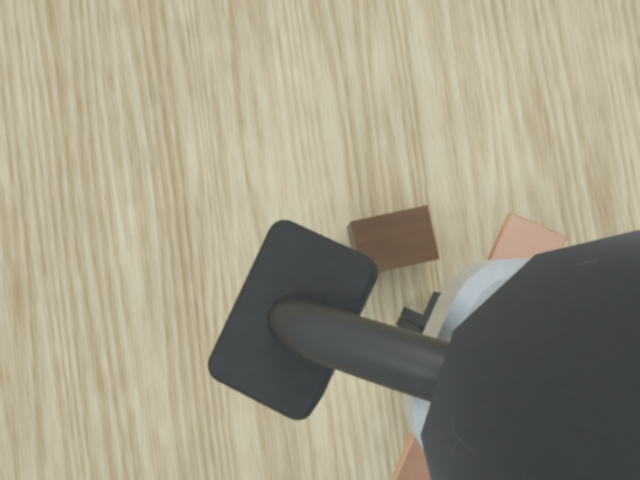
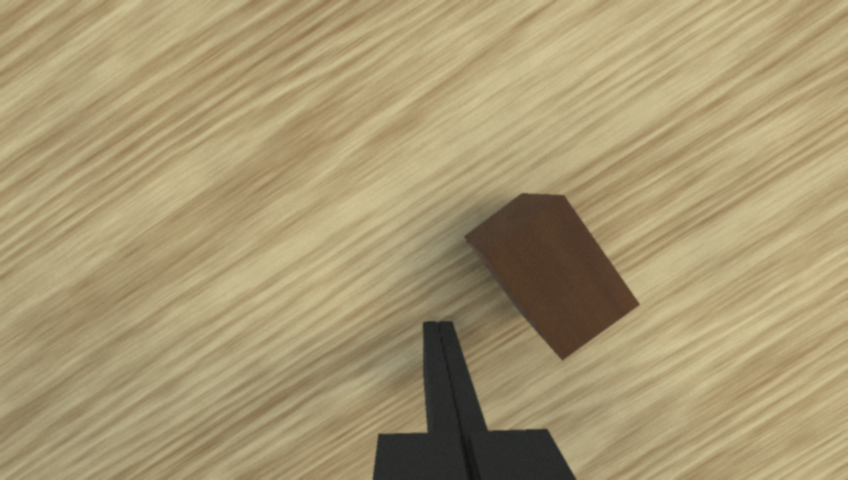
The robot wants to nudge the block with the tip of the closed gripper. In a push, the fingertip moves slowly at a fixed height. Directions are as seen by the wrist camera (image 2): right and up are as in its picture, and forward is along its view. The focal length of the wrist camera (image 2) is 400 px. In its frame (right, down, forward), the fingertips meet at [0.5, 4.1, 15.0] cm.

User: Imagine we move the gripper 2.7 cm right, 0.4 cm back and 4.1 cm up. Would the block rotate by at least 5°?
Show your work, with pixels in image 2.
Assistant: The push goes from [437, 349] to [512, 240].
In image 2, it goes mostly up.
The center of mass is at [539, 265]. Projected to the push's height, it's at [529, 260].
The push's line passes left of the center of mass.
Pushing up, left of the center of mass, turns it clockwise.
Answer: Yes.

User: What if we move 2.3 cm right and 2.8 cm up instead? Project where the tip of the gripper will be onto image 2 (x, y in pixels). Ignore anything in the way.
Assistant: [500, 274]

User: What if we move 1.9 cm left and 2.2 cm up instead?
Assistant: [387, 291]
